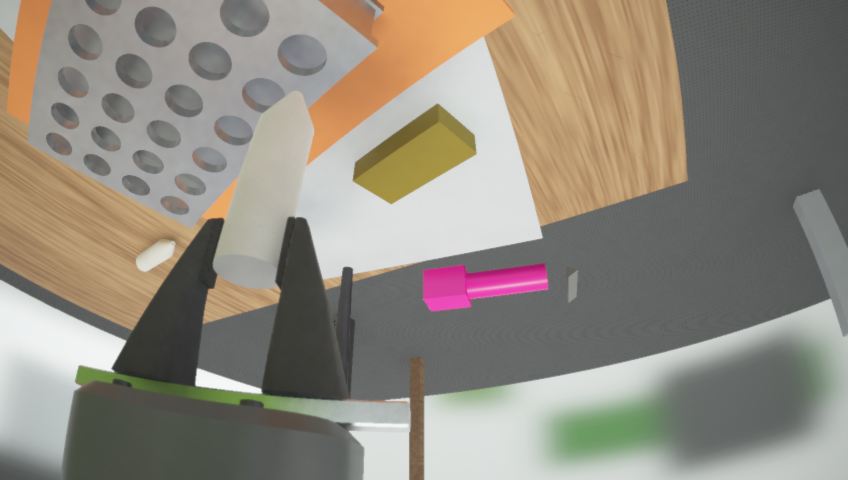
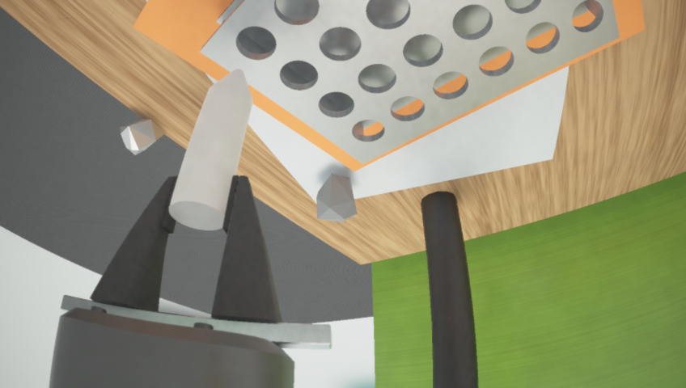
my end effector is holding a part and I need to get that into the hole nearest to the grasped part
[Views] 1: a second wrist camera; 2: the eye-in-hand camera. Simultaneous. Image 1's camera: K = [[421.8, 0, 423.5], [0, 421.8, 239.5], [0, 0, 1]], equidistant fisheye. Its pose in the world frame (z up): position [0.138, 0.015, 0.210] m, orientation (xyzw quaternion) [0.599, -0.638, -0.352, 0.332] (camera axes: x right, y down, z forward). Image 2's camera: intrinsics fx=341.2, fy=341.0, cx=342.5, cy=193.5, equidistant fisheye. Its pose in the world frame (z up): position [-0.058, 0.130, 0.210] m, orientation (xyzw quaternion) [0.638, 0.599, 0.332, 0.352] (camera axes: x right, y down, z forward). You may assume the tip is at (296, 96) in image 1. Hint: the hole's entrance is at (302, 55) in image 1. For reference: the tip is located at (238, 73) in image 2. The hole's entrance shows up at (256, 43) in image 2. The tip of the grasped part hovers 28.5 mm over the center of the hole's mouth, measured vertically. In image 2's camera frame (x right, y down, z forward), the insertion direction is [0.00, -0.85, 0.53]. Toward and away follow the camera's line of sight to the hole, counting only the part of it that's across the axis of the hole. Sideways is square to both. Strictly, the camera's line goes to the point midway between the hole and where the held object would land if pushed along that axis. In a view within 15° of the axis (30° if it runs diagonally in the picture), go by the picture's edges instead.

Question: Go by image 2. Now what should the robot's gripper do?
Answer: Shift the part 3.7 mm to the right. Then guide it straight in.
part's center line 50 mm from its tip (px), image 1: (267, 192)
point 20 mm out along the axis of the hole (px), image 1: (292, 81)
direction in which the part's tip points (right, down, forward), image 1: [0.00, -0.85, 0.53]
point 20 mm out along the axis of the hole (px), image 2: (248, 64)
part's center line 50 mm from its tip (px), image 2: (214, 150)
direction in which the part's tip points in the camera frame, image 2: [0.00, -0.85, 0.53]
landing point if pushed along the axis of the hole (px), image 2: (249, 42)
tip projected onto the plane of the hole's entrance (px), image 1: (309, 57)
